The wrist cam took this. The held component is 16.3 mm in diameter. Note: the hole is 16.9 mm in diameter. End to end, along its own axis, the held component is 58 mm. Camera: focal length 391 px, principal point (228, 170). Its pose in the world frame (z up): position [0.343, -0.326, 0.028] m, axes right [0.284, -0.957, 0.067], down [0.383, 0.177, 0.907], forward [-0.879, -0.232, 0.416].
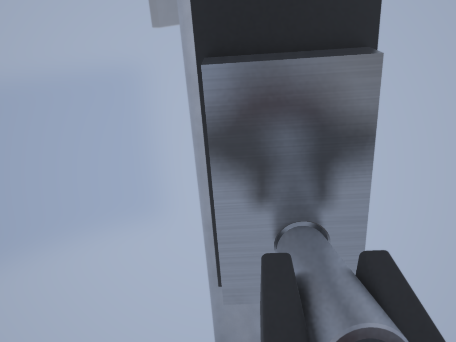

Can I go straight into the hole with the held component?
No. Swing the held component's back end 6° left and 16° farther from the camera, pivoting on its tip. Then slide it straight in.
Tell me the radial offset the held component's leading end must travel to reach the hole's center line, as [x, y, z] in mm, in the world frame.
[0.2, -0.5, 0.4]
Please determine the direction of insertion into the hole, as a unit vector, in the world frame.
[-0.95, -0.30, 0.00]
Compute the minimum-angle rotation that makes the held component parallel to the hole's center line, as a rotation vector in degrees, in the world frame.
[5, -16, 2]
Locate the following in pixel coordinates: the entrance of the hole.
(302, 244)
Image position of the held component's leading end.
(302, 250)
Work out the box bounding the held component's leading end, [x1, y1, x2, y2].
[276, 225, 328, 275]
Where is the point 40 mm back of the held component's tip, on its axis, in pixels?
(338, 315)
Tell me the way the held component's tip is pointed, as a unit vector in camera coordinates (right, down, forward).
[0.00, -0.14, 0.99]
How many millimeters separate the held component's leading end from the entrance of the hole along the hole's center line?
4 mm
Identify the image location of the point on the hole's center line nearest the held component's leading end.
(304, 251)
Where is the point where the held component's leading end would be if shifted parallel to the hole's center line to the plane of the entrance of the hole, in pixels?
(300, 243)
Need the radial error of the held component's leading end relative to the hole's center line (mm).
1 mm
